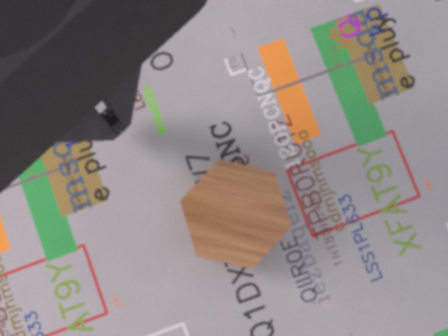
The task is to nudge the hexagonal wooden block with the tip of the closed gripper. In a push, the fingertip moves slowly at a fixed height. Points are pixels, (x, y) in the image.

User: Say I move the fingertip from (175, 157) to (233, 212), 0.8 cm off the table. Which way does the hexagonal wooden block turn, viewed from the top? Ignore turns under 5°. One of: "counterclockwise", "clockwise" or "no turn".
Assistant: no turn
